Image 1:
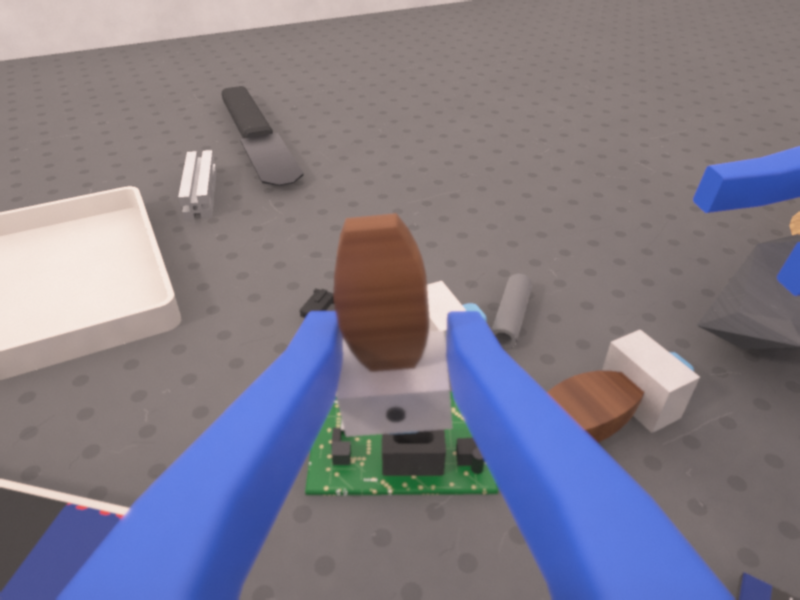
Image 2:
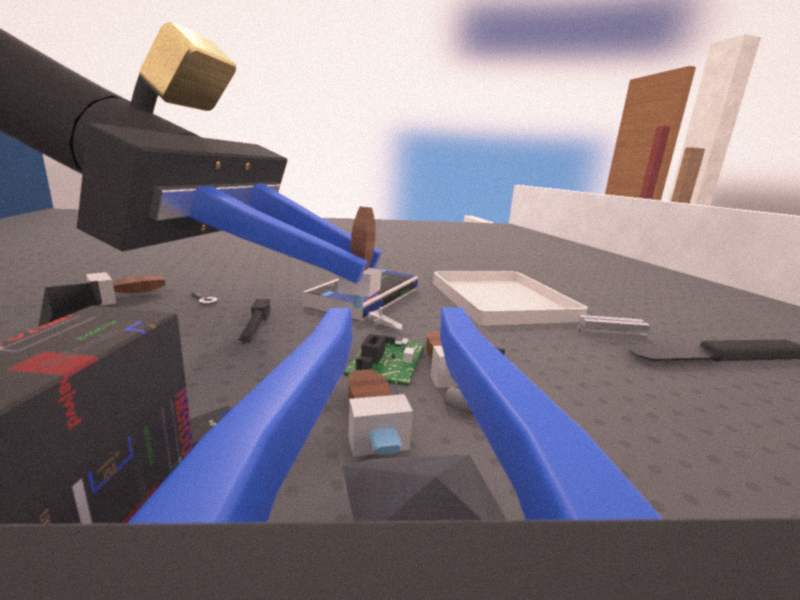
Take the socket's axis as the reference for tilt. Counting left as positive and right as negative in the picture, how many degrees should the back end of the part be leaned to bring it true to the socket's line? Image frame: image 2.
2.2°

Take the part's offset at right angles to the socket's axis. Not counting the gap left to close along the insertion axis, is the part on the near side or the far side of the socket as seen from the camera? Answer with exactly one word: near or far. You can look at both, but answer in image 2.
far

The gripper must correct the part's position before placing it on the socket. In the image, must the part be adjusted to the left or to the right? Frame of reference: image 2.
To the right

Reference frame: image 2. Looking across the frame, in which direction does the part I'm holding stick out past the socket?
To the left.

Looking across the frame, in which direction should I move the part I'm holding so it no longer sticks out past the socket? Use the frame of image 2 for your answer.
To the right.

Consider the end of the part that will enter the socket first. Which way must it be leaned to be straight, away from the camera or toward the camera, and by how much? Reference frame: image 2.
Away from the camera, 5.8°

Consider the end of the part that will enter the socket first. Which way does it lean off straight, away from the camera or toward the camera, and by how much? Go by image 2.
Toward the camera, 5.8°
